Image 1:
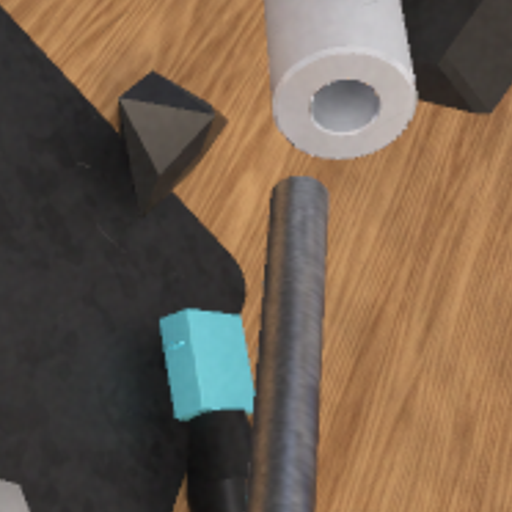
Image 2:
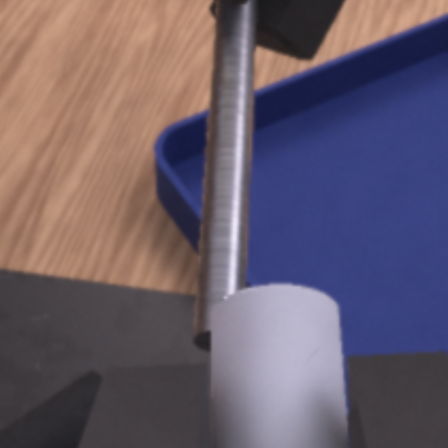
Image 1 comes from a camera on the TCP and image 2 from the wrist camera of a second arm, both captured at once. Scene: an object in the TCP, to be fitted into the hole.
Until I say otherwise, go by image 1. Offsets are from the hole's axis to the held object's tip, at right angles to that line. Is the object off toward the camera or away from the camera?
away from the camera
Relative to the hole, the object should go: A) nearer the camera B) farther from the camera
A
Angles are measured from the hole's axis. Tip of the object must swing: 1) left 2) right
1
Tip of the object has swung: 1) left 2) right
2
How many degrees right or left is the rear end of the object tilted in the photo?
6° left.
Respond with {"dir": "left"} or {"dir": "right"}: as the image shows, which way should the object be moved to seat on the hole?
{"dir": "right"}
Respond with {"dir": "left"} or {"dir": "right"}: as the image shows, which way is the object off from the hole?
{"dir": "left"}
